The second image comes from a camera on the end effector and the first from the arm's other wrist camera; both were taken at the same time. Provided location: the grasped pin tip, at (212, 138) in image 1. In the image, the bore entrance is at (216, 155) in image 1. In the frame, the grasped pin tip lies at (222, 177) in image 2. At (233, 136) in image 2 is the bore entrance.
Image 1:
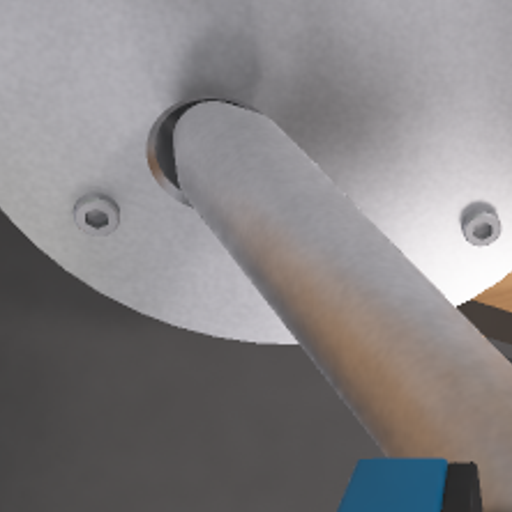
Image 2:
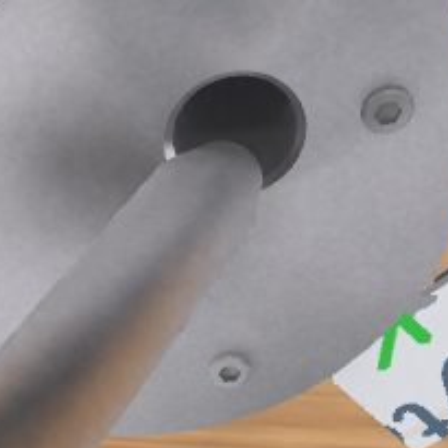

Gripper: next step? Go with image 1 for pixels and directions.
Swing the grasped pin's back end 18° to the left and 5° further from the camera, pivoting on its tip. Shift the grasped pin 3 mm further from the camera. Then slide it straight in.
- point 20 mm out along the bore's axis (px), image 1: (220, 257)
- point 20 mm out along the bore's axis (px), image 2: (231, 235)
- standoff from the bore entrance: 3 mm
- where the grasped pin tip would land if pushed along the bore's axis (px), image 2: (223, 166)
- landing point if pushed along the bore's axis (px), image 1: (211, 126)
